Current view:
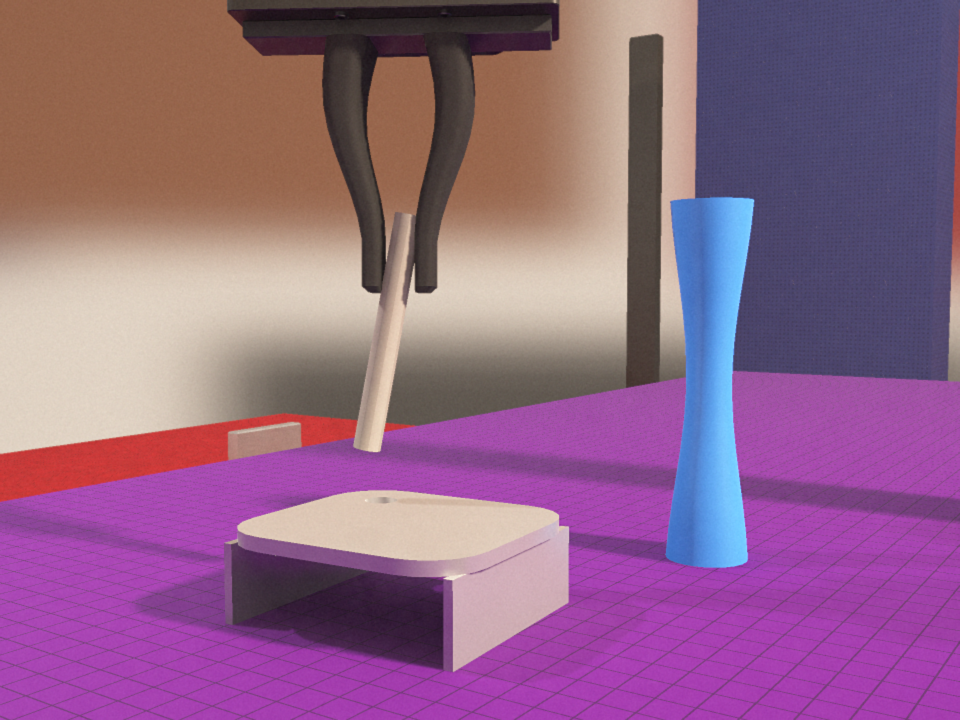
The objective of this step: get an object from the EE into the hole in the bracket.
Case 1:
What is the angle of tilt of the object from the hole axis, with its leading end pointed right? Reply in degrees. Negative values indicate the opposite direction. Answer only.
-11
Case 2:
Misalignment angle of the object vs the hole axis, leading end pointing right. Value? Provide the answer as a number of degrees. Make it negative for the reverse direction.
-11
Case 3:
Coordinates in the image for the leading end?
[366, 448]
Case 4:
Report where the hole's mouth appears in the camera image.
[381, 500]
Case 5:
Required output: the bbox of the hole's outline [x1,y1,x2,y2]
[365, 497, 397, 503]
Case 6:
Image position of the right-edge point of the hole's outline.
[397, 499]
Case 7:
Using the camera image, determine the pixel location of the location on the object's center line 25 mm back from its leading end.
[379, 378]
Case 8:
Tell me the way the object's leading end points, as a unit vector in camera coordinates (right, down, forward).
[-0.18, 0.98, 0.08]
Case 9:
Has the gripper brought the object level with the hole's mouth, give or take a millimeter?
no
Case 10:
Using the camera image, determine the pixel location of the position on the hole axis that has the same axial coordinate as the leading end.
[380, 449]
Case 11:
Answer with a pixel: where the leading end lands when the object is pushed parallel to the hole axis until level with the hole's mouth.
[367, 499]
